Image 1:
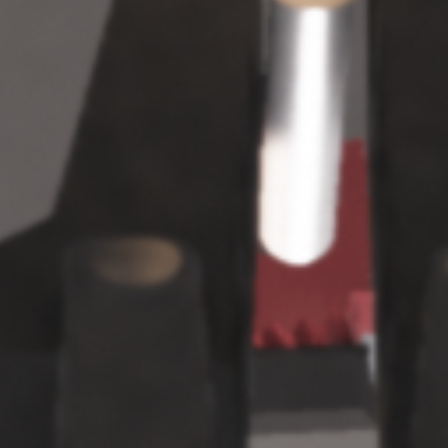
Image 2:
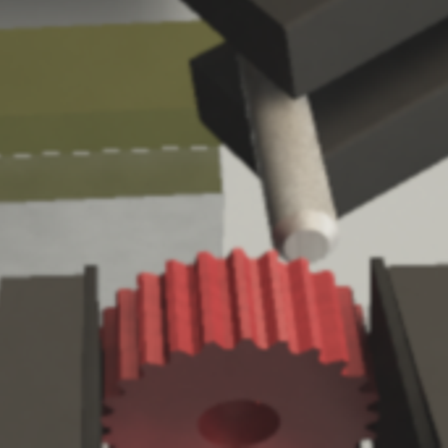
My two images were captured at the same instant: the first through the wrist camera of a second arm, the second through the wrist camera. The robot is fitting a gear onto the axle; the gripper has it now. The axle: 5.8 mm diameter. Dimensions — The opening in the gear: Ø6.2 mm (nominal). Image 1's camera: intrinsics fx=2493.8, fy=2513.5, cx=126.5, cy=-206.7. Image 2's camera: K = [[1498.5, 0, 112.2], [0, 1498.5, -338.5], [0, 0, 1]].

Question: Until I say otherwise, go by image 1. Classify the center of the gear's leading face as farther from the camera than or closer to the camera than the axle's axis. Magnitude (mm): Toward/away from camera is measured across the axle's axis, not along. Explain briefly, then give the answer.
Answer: Image 1: leading end at x=276, y=222, axle at x=296, y=237
Image 2: leading end at x=230, y=333, axle at x=306, y=246
Let g be the gap along the axis, d the offset away from image 1's camera, and s the offset to the right in image 1
s ≈ -1.7 mm
In image 1 it looks -1.1 mm out along the axis: 0.54 g - 0.84 d - 0.01 s = -1.1
In image 2 it looks 5.2 mm out along the axis: 0.69 g - 0.01 d + 0.72 s = 5.2
Solving: g = 9.4 mm, d = 7.4 mm
So: farther, 7.4 mm
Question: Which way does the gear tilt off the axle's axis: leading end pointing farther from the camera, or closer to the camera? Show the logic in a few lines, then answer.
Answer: Leading end at x=276, y=222
10 mm back along its center line: x=294, y=281
If it were straight, that would be at x=273, y=285
The difference has a component of 5.0 px farther from the camera
At about 9.98 px/mm, that's 5.0 / 9.98 = 0.5 mm
Its tail end leans asin(0.5 / 10) = 3° that way, so its leading end points closer to the camera
So: closer
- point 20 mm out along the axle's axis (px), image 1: x=288, y=365
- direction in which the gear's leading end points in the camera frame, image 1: [-0.20, -0.64, -0.74]
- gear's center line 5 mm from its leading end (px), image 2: x=236, y=394
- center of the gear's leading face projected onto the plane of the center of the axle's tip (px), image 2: x=218, y=246
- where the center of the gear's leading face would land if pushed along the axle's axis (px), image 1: x=279, y=158
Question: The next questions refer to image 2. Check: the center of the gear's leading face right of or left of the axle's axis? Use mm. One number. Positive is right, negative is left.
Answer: -7.4
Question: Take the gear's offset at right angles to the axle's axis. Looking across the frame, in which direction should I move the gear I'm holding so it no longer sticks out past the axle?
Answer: To the right.
